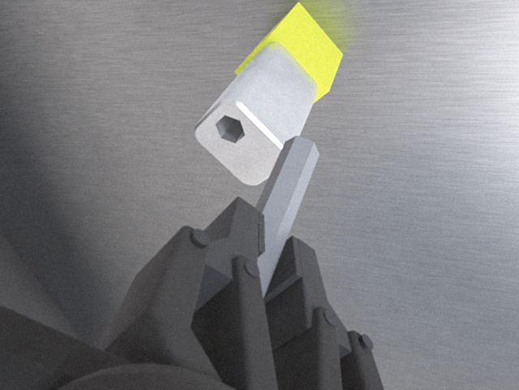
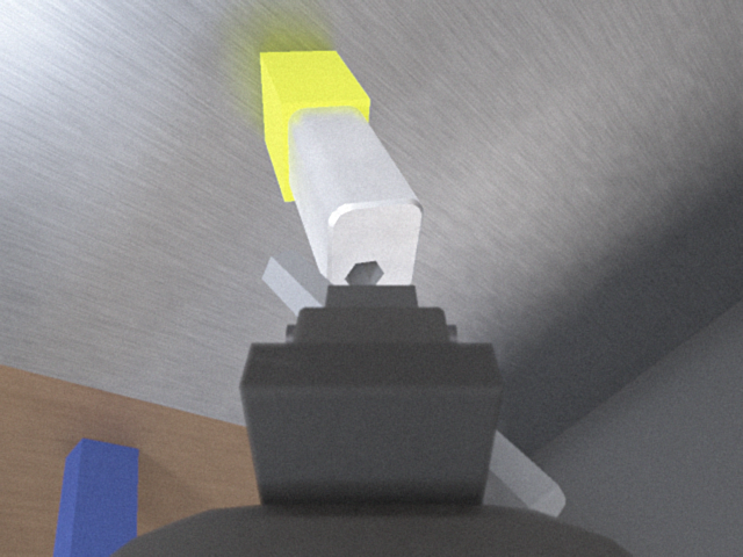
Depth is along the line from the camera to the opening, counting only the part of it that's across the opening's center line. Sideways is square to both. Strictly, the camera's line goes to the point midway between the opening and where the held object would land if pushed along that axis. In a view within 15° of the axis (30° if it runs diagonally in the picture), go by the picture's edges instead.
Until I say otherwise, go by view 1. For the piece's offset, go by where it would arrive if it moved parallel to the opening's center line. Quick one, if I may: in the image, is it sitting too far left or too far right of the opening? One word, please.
right

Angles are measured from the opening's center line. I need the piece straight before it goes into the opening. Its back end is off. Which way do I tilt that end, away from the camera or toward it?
Toward the camera.

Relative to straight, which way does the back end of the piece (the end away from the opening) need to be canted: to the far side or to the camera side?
Camera side

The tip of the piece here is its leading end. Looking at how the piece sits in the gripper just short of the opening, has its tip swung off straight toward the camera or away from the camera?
Its tip has swung 19.0° toward the camera.

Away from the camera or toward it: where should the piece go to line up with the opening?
Away from it

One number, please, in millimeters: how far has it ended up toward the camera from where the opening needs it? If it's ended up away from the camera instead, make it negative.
+22.0 mm

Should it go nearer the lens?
No
